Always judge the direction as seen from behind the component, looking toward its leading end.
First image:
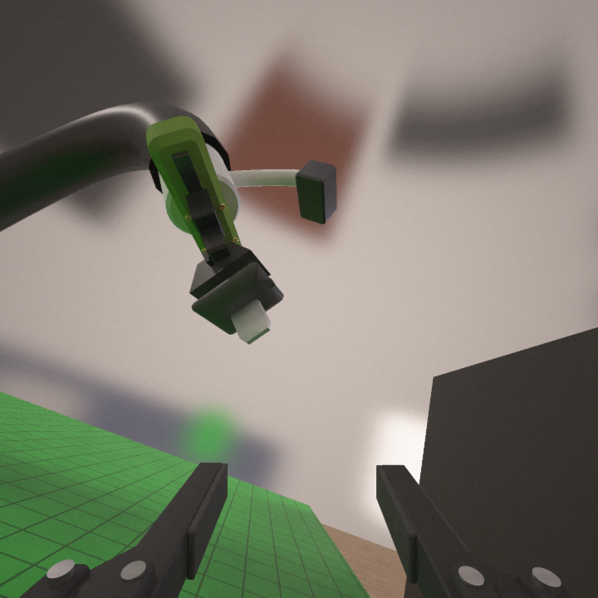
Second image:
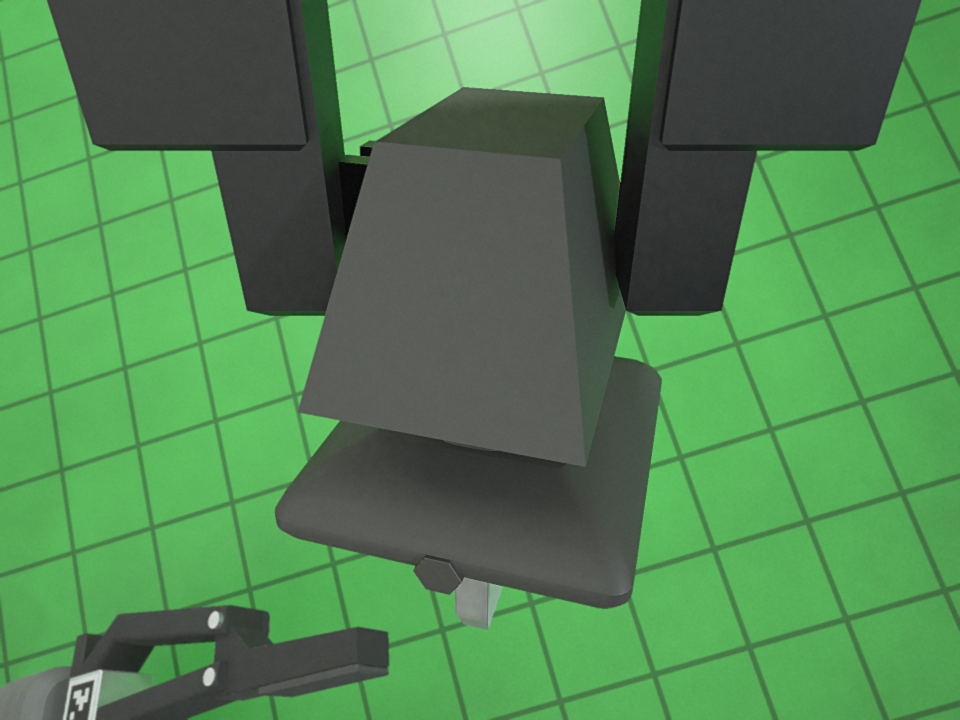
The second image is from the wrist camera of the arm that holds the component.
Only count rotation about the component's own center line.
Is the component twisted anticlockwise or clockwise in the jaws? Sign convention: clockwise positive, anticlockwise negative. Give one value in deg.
15.8
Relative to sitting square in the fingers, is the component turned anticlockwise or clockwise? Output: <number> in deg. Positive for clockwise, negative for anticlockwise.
15.8
